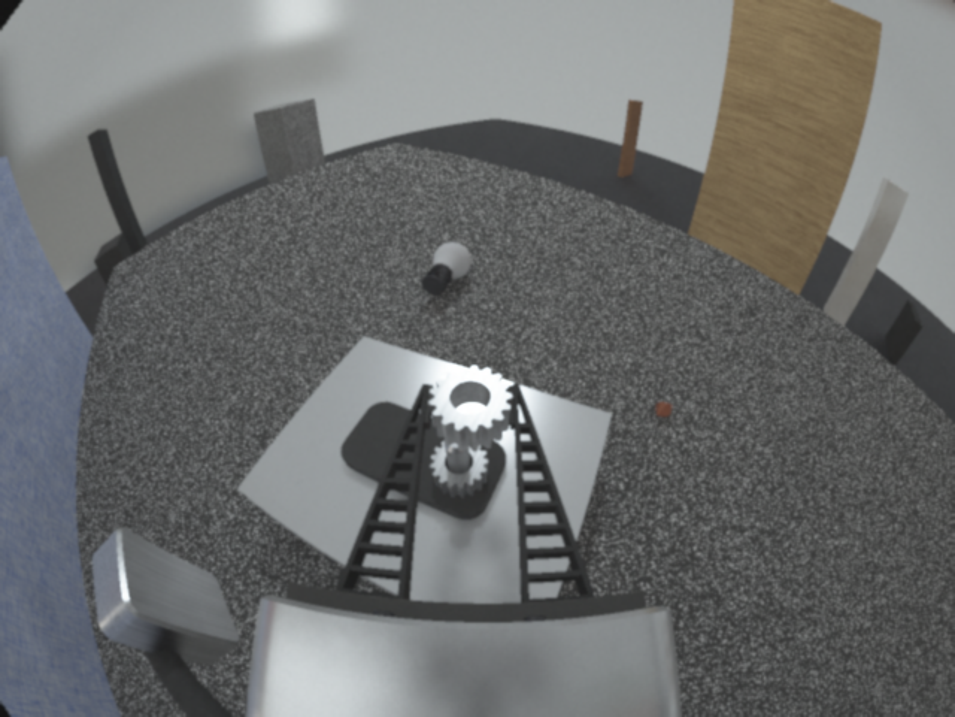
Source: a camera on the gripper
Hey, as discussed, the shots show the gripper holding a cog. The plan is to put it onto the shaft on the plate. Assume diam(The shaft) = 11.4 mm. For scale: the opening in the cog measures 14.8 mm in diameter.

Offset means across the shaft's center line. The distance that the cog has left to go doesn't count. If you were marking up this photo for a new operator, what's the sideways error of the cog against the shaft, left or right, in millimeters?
Right, 7 mm
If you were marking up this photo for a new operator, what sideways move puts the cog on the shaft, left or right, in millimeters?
Left, 7 mm
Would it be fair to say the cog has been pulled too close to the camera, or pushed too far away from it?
pulled
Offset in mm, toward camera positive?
10 mm
